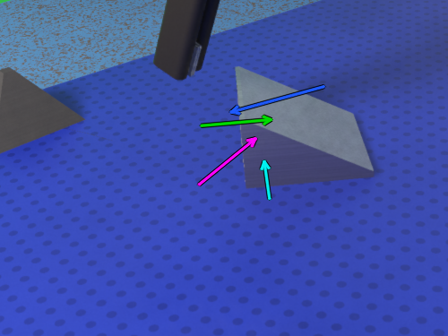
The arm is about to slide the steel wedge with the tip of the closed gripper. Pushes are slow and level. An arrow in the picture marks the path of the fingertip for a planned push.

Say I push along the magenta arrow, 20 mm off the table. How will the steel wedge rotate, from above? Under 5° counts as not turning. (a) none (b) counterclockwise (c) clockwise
a
